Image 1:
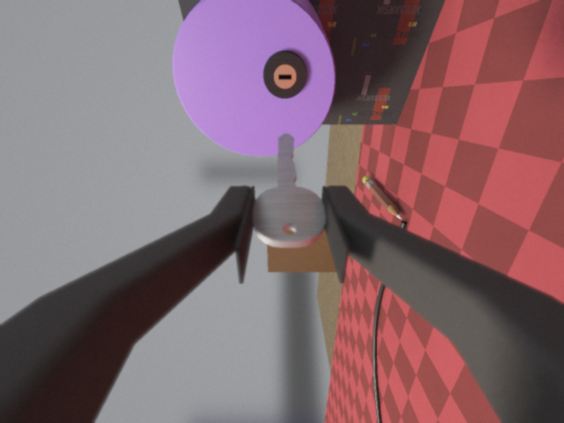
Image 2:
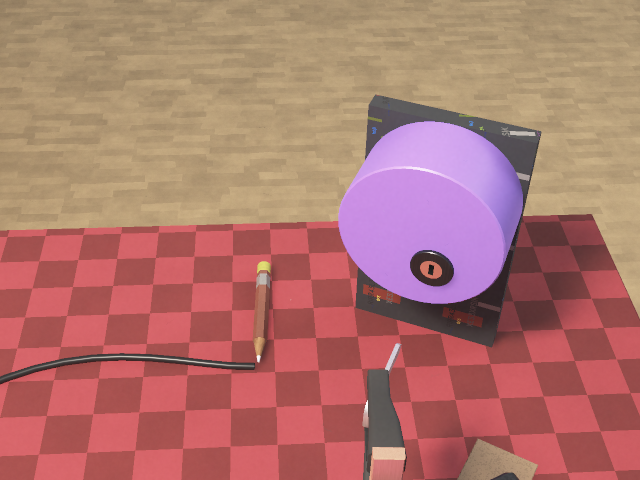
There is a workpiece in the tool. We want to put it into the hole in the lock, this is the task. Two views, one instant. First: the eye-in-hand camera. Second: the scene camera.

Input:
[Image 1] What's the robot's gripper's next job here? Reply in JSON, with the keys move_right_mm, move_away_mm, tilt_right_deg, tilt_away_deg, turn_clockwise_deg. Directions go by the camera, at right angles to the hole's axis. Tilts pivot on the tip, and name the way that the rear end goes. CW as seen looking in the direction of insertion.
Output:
{"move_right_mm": 0.0, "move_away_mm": 0.3, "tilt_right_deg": 0, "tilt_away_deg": 0, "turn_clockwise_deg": 0}
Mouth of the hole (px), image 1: [285, 77]
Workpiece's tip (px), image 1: [286, 136]
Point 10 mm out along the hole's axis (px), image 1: [285, 84]
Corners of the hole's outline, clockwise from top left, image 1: [278, 74], [291, 74], [291, 79], [278, 79]
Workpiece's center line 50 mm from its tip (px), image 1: [289, 235]
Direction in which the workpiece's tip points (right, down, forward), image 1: [0.00, -0.76, 0.65]
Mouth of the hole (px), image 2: [431, 269]
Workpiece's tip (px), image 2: [399, 344]
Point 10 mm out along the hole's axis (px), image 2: [426, 281]
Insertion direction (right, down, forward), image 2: [0.37, -0.62, 0.70]
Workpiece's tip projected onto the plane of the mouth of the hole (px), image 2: [431, 270]
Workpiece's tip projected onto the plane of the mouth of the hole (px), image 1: [285, 76]
